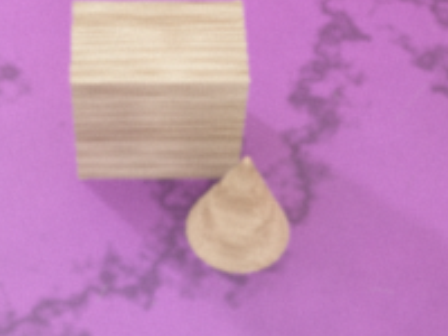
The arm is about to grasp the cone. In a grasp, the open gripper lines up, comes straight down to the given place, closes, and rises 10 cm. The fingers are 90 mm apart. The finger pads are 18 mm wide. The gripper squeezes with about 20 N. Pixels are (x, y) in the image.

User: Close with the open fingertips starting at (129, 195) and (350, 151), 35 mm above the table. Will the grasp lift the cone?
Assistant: Yes.
